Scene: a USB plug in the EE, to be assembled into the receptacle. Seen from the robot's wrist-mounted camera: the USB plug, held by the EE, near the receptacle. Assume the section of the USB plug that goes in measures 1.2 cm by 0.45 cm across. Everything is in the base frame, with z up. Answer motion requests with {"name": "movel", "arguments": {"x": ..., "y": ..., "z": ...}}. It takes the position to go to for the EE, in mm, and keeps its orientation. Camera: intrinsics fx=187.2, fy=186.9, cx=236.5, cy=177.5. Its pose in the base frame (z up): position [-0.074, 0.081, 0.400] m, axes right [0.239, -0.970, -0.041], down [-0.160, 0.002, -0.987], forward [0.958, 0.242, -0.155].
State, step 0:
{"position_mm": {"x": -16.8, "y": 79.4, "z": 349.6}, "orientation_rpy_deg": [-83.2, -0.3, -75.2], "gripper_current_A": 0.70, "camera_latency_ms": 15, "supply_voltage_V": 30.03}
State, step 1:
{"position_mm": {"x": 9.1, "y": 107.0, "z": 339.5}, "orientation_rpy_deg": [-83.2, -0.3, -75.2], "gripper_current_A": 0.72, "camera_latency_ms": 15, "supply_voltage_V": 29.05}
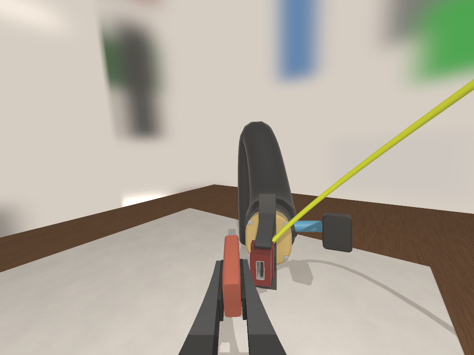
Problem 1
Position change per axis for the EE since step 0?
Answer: {"x": 25.9, "y": 27.6, "z": -10.1}
